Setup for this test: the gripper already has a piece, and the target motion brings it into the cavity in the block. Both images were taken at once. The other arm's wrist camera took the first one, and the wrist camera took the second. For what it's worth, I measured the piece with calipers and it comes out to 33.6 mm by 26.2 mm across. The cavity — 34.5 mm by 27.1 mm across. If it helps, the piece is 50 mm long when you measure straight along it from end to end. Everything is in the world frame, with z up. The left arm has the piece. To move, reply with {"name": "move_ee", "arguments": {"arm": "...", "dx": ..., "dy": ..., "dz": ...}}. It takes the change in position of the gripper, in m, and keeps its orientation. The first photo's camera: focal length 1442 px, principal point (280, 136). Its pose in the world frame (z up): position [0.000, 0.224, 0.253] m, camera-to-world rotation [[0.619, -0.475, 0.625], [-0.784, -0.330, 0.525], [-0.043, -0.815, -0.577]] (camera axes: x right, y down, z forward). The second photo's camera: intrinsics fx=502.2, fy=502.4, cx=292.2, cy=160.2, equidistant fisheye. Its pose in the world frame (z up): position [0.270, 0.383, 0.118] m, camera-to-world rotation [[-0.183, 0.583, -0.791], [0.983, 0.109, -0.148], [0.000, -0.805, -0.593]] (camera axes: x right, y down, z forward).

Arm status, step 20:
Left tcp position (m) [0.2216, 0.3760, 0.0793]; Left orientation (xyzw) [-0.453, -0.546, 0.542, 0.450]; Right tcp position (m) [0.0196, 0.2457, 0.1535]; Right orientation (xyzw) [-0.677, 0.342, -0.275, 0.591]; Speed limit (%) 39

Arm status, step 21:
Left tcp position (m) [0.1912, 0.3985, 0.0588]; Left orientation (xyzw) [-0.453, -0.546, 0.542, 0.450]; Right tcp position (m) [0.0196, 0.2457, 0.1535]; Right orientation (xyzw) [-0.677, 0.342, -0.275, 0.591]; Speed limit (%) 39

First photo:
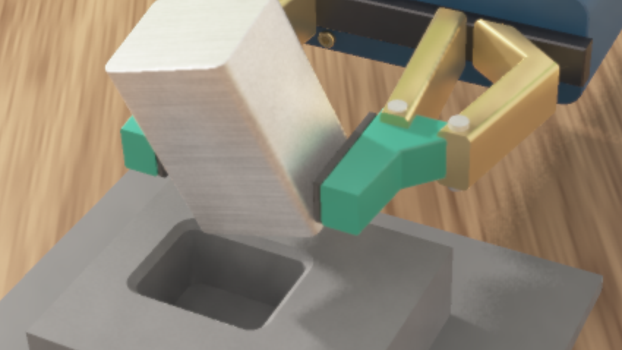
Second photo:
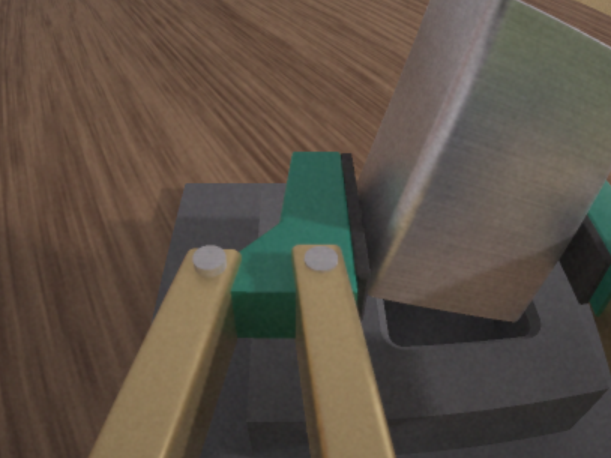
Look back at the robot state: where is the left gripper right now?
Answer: [0.1912, 0.3985, 0.0588]
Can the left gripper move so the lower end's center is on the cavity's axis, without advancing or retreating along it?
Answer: {"name": "move_ee", "arguments": {"arm": "left", "dx": -0.0117, "dy": 0.0102, "dz": 0.0000}}
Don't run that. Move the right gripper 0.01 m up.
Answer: {"name": "move_ee", "arguments": {"arm": "right", "dx": 0.0000, "dy": 0.0000, "dz": 0.0100}}
